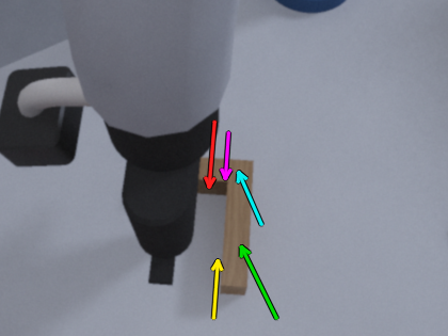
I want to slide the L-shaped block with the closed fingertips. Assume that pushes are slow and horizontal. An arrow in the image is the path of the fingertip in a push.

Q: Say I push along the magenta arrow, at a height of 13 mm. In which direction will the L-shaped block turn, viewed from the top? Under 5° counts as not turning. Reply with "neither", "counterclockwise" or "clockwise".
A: neither
